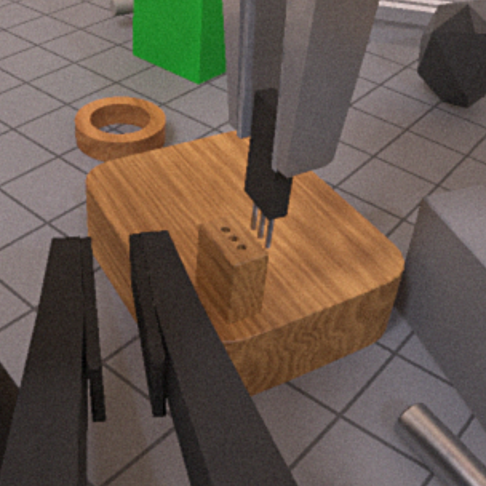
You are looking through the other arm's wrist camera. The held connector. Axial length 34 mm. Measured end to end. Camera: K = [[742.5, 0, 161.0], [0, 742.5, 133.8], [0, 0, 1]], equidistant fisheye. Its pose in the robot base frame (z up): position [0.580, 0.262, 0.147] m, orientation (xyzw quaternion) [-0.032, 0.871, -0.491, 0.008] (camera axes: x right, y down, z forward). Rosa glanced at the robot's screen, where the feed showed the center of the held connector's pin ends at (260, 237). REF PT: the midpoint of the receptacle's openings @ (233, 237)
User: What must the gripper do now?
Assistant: Turn the held connector 4 degrees counterclockwise, as seen from its rear end. Shift the held connector 6 mm left and 1 mm away from the camera. Then push it straight in.
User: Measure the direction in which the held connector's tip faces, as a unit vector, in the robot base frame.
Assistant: [0.02, 0.01, -1.00]
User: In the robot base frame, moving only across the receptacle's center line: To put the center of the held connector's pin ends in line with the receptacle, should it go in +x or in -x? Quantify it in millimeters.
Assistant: +x, 6 mm
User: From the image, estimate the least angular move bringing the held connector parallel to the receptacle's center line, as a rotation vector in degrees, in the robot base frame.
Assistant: [-1, 1, 0]
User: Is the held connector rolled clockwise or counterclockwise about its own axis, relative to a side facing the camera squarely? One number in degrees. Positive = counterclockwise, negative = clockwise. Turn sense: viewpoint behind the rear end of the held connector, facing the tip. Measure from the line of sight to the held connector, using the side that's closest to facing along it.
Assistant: 33
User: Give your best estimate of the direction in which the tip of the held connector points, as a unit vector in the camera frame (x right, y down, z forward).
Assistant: [-0.04, 0.86, 0.51]
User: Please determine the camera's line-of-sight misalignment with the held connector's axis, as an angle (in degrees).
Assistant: 52 degrees
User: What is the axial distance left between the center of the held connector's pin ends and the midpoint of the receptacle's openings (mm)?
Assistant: 2 mm
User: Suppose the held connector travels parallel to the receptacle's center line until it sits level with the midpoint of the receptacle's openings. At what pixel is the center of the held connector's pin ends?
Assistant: (259, 243)
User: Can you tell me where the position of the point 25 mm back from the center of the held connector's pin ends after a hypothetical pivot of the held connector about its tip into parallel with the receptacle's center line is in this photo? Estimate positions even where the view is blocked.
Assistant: (271, 141)
